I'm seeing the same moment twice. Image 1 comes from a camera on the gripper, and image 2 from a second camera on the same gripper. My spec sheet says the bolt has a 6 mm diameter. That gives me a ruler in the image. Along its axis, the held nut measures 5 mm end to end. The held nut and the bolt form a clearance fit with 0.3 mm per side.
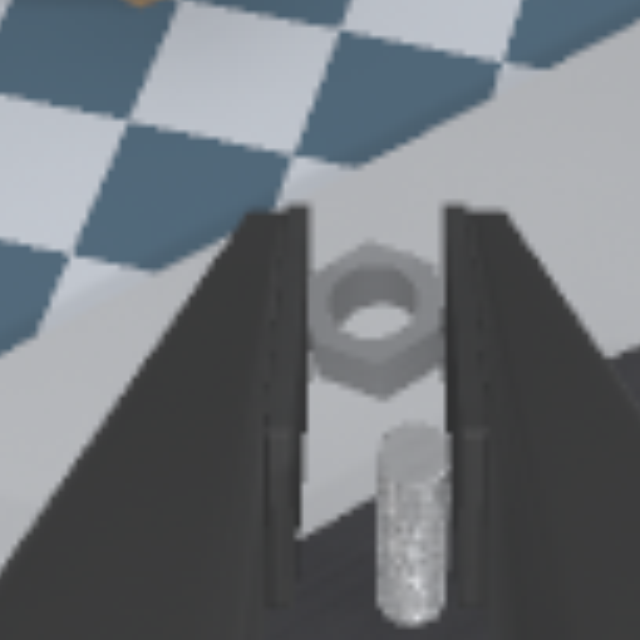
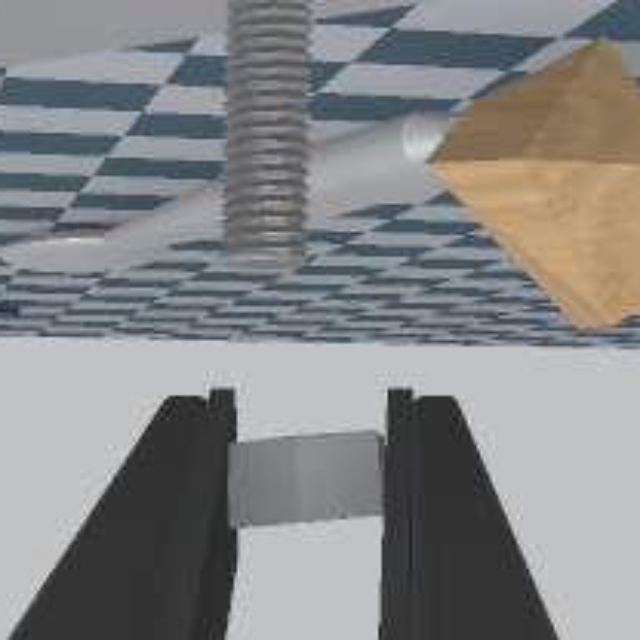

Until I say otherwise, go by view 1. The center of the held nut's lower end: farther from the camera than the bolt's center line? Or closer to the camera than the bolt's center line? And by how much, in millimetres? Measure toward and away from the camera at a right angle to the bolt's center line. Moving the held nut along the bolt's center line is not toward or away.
farther, 3.3 mm
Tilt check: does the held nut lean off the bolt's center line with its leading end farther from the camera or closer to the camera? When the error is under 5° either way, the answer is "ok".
ok
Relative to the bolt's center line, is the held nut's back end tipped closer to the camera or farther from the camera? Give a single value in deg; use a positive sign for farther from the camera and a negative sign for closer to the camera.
0
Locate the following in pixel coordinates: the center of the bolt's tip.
[415, 453]
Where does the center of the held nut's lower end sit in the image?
[379, 340]
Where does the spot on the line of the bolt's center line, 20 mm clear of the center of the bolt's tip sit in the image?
[419, 303]
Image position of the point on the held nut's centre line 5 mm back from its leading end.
[373, 302]
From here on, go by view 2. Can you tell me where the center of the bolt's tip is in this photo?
[263, 264]
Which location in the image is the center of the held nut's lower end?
[306, 437]
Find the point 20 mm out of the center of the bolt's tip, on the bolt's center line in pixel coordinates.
[255, 598]
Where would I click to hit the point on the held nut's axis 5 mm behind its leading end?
[311, 519]
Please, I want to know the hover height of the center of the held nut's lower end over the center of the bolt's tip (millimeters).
10.5 mm
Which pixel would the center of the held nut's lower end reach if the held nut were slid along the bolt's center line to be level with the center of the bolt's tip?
[309, 270]
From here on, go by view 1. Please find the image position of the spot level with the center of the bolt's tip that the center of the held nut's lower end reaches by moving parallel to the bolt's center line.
[379, 416]
